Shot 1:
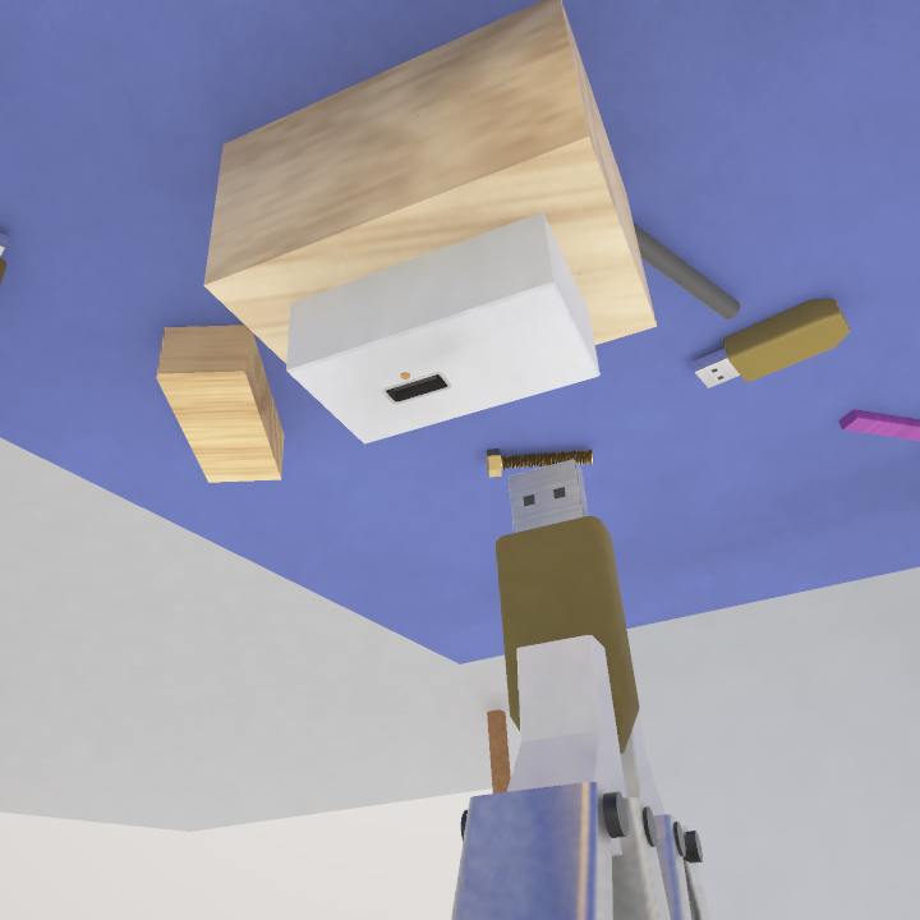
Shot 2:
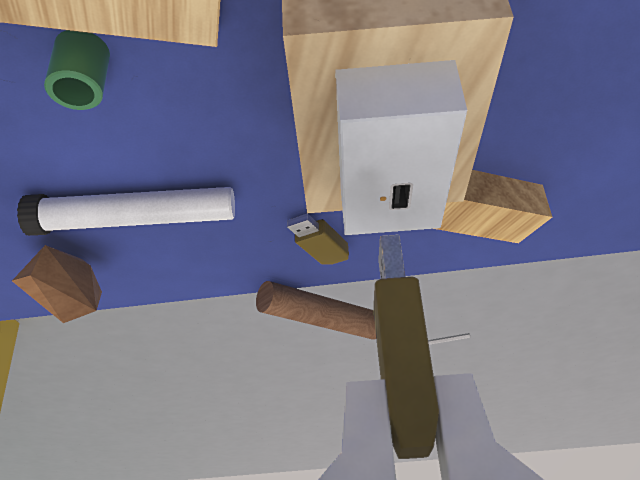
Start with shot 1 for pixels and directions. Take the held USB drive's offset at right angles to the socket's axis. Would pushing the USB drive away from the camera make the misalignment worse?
No
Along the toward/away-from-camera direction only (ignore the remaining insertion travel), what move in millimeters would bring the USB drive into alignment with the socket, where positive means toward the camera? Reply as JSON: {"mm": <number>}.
{"mm": -17.6}
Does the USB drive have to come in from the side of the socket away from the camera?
No
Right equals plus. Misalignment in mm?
22.9 mm
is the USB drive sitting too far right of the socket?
yes
